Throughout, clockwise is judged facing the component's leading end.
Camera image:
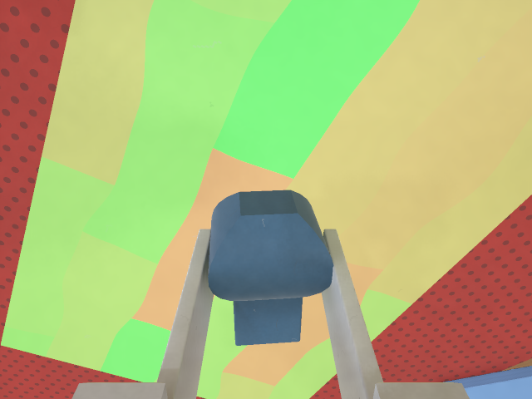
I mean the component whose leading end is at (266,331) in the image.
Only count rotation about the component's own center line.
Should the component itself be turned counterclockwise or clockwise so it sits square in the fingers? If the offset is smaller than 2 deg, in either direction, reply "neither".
counterclockwise
